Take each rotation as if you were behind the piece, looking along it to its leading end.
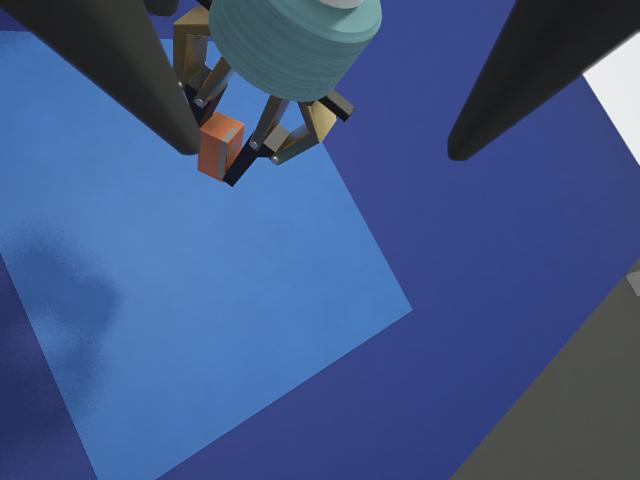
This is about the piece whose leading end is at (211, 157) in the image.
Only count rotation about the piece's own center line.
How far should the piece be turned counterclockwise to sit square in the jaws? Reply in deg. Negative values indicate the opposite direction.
19
